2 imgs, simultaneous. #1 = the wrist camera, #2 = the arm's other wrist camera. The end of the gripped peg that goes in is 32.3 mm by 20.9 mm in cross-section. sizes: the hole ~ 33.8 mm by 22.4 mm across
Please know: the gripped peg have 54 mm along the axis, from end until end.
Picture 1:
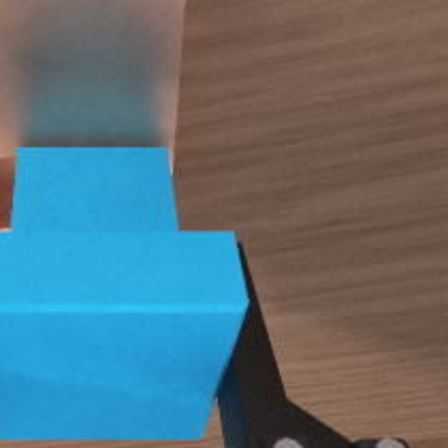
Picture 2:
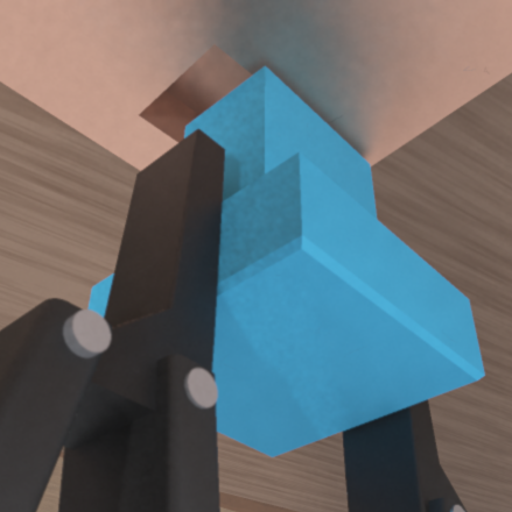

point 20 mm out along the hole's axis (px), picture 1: (59, 256)
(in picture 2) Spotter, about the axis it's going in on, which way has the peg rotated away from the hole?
Clockwise
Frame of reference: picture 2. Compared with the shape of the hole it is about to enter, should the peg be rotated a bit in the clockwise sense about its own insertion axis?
No
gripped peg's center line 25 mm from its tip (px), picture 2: (281, 234)
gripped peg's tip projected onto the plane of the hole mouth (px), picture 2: (280, 141)
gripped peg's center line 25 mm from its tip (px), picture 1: (93, 261)
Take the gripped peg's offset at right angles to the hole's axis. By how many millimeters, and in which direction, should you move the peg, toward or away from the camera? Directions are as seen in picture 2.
2.6 mm toward the camera
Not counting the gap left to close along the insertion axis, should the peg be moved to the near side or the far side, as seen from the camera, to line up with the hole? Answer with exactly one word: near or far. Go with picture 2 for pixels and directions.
near
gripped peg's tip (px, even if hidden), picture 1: (91, 180)
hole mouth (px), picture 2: (241, 130)
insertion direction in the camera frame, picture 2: [0.00, -0.79, 0.61]
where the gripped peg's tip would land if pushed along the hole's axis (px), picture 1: (91, 179)
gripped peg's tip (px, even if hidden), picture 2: (280, 141)
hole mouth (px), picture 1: (60, 192)
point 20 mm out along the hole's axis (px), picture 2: (238, 203)
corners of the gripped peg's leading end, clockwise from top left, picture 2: (194, 122), (264, 69), (361, 159), (293, 201)
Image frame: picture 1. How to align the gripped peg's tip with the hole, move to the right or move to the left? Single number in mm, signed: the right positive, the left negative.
-7.3
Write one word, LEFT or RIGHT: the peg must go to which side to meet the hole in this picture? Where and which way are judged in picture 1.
LEFT
